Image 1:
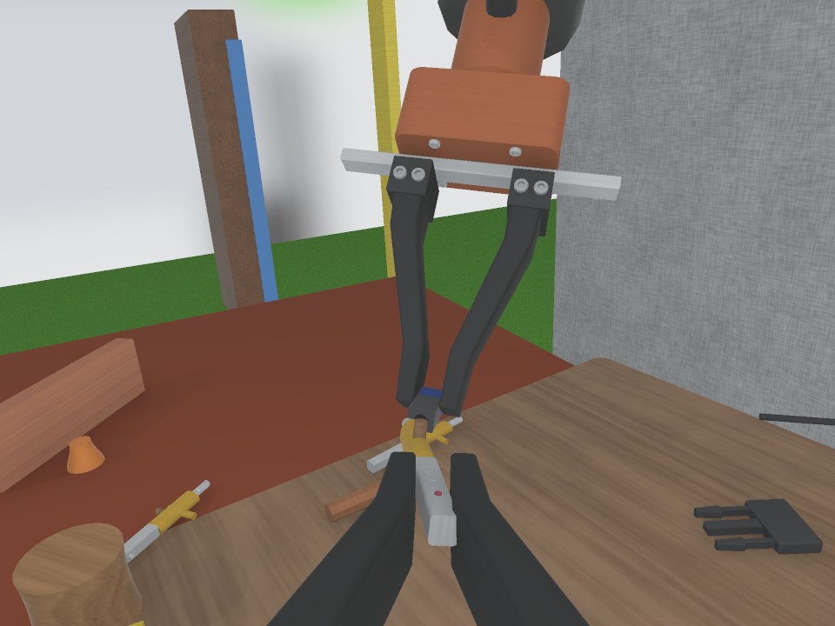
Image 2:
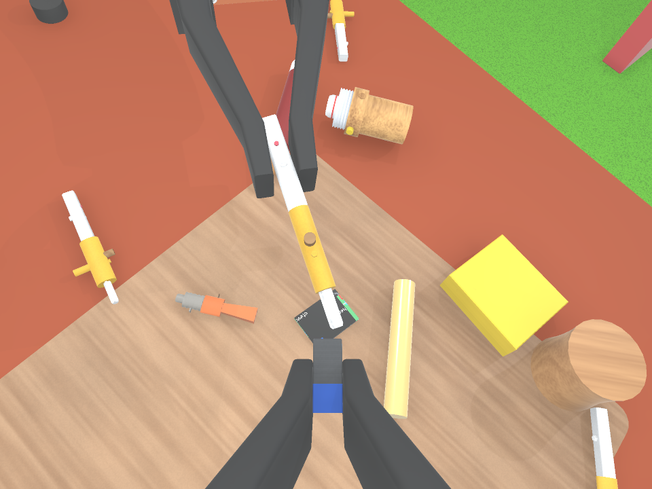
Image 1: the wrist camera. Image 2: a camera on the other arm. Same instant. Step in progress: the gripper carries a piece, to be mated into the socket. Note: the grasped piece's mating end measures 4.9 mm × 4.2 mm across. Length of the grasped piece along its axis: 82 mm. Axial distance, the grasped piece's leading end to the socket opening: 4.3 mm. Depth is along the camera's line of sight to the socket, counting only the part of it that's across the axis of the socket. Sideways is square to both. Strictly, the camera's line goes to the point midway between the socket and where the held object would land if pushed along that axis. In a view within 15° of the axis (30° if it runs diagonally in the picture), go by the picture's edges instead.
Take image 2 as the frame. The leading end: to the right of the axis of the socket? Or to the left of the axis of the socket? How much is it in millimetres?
3.9 mm right
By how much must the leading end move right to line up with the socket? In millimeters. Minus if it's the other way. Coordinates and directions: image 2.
-3.9
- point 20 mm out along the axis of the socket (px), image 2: (327, 283)
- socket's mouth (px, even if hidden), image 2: (327, 339)
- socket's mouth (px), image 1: (420, 420)
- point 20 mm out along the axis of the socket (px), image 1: (407, 442)
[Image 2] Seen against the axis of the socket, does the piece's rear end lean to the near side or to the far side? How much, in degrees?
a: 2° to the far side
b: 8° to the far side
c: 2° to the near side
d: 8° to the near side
d
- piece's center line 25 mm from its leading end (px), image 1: (415, 445)
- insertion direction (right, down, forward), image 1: [0.22, -0.20, 0.96]
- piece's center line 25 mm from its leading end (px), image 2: (315, 260)
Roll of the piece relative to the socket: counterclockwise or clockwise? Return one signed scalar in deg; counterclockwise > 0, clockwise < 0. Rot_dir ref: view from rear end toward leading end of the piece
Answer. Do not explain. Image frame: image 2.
1
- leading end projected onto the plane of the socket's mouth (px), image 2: (338, 339)
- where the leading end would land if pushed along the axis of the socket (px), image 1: (410, 418)
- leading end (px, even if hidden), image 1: (407, 422)
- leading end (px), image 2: (338, 327)
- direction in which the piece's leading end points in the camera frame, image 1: [-0.12, -0.12, 0.99]
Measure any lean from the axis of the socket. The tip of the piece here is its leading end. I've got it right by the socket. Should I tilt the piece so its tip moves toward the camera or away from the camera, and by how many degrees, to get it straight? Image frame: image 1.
Tip toward the camera, 14°
